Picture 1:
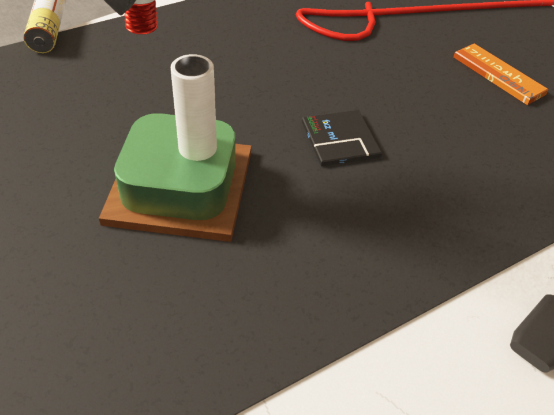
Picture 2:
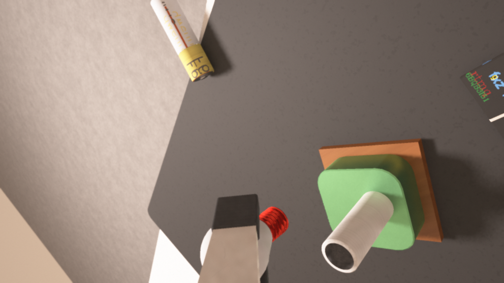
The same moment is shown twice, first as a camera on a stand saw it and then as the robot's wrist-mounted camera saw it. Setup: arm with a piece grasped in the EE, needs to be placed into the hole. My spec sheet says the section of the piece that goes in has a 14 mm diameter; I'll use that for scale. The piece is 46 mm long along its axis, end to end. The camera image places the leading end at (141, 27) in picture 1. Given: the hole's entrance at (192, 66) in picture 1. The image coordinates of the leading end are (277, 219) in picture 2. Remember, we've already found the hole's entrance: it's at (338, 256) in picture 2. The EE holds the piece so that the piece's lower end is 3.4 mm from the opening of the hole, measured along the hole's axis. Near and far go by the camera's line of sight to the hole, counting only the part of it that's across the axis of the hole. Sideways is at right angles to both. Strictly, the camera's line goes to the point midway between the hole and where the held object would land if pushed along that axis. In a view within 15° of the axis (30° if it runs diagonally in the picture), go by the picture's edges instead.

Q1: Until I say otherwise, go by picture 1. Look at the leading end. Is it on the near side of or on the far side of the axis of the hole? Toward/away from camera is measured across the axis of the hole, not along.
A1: Far side
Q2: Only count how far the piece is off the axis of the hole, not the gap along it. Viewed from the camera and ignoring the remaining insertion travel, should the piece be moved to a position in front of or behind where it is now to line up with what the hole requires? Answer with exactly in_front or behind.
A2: in_front
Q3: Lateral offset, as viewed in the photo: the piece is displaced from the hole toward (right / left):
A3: Left
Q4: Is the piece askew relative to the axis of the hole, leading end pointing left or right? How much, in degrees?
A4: Left, 3°
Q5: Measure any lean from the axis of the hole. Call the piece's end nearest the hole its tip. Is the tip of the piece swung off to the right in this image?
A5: No.
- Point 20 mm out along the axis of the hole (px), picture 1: (189, 23)
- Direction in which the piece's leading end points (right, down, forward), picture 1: [-0.08, 0.73, 0.68]
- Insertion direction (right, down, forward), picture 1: [-0.04, 0.67, 0.74]
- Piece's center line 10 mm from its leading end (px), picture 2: (265, 228)
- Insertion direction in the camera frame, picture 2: [0.62, -0.38, 0.69]
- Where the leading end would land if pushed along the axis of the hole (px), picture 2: (281, 215)
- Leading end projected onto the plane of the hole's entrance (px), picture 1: (142, 34)
